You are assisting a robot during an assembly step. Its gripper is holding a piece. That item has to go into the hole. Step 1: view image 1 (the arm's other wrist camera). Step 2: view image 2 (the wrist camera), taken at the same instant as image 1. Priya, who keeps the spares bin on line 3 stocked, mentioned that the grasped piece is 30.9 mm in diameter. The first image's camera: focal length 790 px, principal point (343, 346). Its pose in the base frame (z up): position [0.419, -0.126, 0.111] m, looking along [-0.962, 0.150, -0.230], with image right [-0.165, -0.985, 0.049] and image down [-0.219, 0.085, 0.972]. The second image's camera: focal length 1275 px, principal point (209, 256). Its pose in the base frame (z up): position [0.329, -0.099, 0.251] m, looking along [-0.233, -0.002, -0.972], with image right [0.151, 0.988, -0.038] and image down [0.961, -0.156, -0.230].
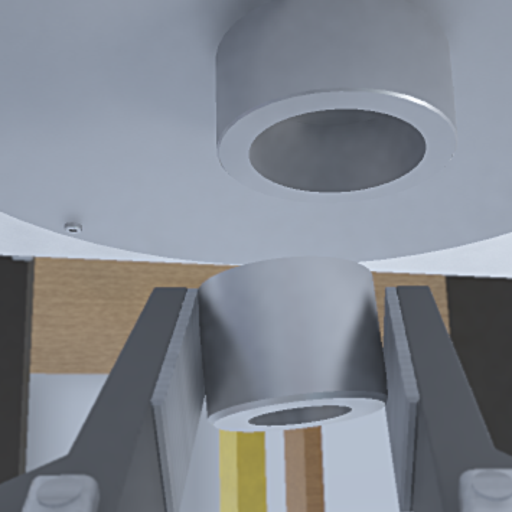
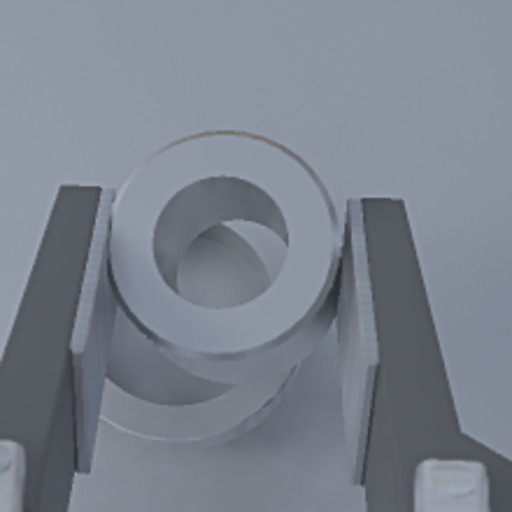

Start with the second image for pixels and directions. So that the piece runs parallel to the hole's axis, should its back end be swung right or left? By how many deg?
right, 4°

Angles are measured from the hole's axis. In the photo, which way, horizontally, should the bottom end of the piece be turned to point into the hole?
Left

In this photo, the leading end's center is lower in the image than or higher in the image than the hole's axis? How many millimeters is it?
lower, 1 mm

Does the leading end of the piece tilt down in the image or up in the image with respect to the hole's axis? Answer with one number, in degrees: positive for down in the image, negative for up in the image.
0
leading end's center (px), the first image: (285, 288)
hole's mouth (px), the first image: (337, 155)
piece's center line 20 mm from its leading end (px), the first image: (298, 399)
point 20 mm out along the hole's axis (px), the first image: (342, 258)
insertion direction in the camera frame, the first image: [-0.05, -0.97, 0.23]
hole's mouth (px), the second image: (177, 308)
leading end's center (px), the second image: (236, 278)
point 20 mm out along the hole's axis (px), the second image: (168, 283)
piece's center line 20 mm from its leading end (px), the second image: (222, 246)
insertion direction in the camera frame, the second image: [0.04, 0.23, 0.97]
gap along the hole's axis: 25 mm
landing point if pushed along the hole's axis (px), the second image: (239, 310)
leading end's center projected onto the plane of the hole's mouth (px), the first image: (281, 156)
